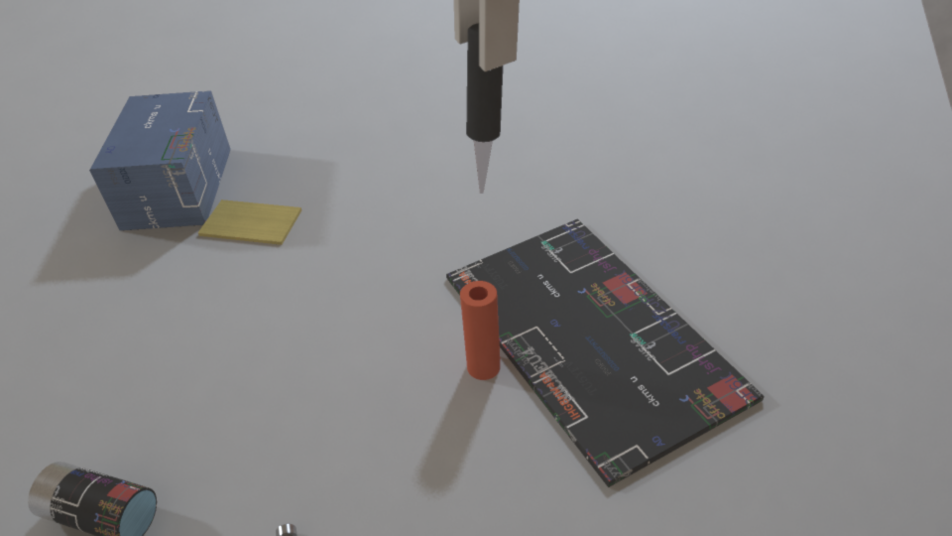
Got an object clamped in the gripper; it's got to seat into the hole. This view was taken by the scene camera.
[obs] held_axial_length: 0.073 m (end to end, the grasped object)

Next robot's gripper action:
Tilt the object's upper end 4 degrees to the left and 8 degrees toward the viewer, pivoting on its tip. Move the object 4.6 mm to the left and 2.1 mm toward the viewer. Then guide it straight in.
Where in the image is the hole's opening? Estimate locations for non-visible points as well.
(478, 293)
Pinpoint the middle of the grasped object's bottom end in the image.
(481, 192)
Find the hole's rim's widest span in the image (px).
19
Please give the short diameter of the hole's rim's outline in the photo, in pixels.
14
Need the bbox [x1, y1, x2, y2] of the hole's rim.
[468, 286, 488, 300]
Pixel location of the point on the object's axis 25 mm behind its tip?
(483, 140)
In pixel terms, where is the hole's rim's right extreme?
(488, 292)
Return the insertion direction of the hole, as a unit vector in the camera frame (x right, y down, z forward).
[0.06, 0.72, 0.69]
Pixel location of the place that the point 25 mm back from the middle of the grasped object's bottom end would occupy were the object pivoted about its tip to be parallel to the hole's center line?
(478, 145)
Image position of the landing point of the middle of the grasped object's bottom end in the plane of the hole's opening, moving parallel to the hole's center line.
(487, 289)
